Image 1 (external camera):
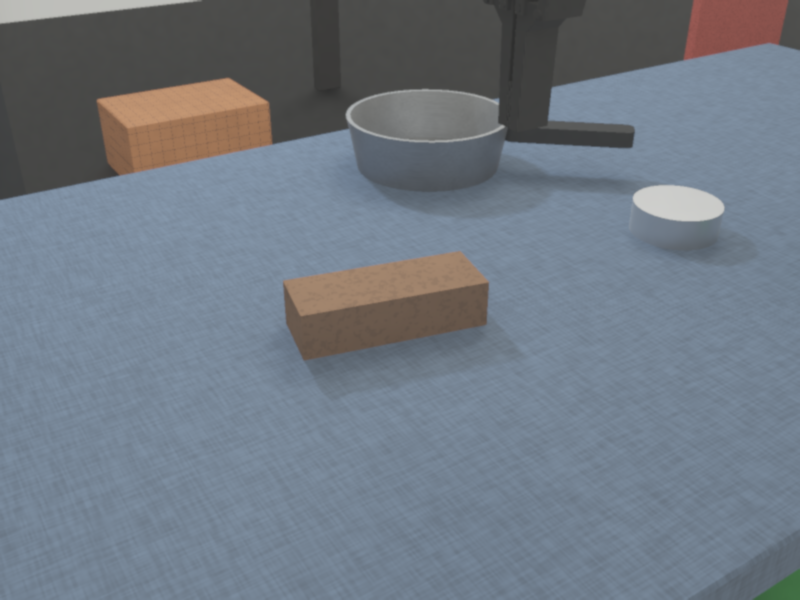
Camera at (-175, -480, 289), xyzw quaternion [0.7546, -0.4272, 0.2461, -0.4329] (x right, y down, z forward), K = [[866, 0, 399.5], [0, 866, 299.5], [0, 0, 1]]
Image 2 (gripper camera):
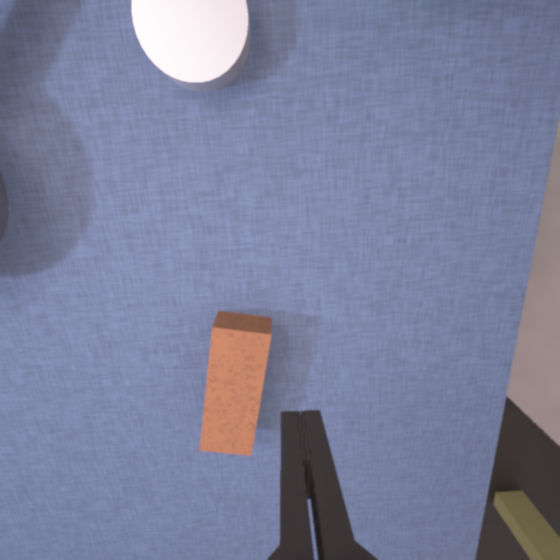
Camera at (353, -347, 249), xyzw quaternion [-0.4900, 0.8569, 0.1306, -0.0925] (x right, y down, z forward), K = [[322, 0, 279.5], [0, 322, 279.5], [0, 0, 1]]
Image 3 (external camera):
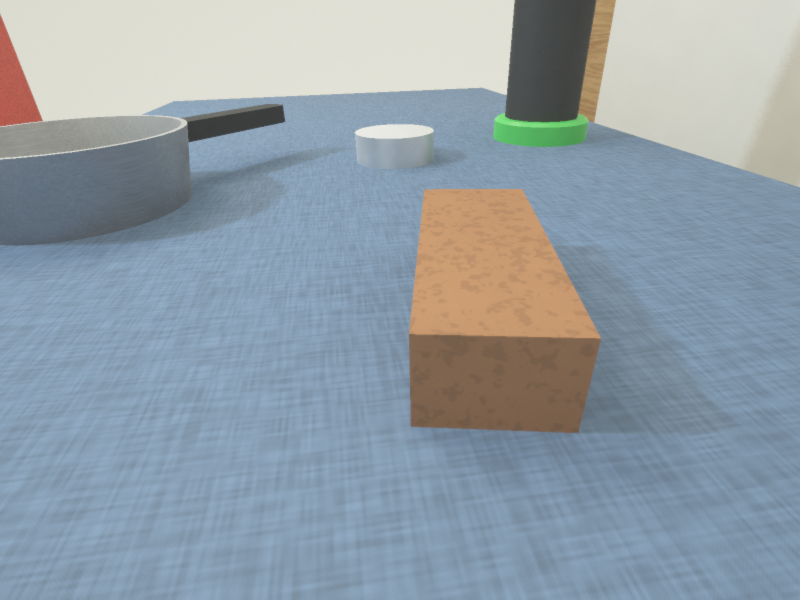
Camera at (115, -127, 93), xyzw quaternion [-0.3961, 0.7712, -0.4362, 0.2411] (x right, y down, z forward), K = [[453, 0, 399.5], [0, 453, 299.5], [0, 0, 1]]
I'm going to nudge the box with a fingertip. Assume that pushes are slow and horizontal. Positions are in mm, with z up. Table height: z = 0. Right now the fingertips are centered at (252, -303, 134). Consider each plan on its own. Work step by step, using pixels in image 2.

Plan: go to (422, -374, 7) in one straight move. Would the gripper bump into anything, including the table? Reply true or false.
Path of the gripper's tip: (300, 429) to (249, 53)
Height above the table: 134 mm to 7 mm
After 202 mm, a finger hits the steel cylinder at (237, 57).
Answer: true

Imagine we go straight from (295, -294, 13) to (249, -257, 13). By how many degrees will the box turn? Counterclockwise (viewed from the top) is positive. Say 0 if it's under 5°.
Center of mass: (235, 384)
Path: (249, 278) to (240, 345)
The line of the push goes through the center of mass.
That leaves almost no lever to turn it.
Answer: 0

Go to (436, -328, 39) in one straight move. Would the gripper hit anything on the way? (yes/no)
Path of the gripper's tip: (300, 429) to (163, 55)
Height above the table: 134 mm to 39 mm
Nothing is in the way.
Answer: no

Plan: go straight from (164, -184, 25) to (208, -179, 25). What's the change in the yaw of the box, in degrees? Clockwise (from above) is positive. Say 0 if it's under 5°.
Center of mass: (235, 384)
Path: (220, 461) to (187, 429)
Looking along the push, its line passes 56 mm left of the center of mass.
Pushing on the left turns it clockwise.
Answer: 23

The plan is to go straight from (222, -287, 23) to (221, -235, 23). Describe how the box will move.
Center of mass: (235, 384)
Path: (288, 359) to (235, 389)
The line of the push goes through the center of mass.
The fingertip meets that side 41° from head-on, so it slides along it, and the force ends up right of the center of mass.
That turns it counterclockwise.
Answer: It slides, and turns counterclockwise by about 10° (seen from above).

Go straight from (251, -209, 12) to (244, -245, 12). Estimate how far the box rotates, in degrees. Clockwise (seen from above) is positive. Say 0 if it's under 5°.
Center of mass: (235, 384)
Path: (191, 369) to (231, 356)
Looking along the push, its line passes 25 mm left of the center of mass.
Pushing on the left turns it clockwise.
Answer: 24

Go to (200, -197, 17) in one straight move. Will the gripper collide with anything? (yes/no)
Path of the gripper's tip: (300, 429) to (211, 420)
Height above the table: 134 mm to 17 mm
After 147 mm, a finger hits the box at (218, 431).
Answer: yes

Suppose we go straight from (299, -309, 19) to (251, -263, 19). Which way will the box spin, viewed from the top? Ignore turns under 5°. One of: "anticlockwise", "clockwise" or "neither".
Center of mass: (235, 384)
Path: (262, 266) to (244, 344)
The line of the push goes through the center of mass.
That leaves almost no lever to turn it.
Answer: neither
